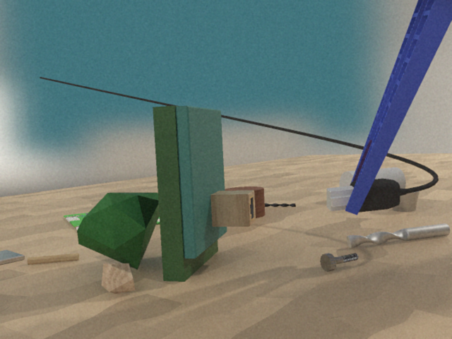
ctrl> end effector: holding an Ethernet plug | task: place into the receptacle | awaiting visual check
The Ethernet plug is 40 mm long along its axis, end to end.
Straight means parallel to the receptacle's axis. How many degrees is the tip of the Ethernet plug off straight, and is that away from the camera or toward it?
20.8°, toward the camera

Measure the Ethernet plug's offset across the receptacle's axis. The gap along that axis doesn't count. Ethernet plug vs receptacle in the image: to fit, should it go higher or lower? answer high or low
low

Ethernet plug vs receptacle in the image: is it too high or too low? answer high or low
high

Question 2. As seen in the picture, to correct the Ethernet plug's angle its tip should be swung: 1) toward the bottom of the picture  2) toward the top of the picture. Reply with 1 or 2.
2

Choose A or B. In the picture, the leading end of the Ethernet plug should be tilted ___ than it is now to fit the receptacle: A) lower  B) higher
B

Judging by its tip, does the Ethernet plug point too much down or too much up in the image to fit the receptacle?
down
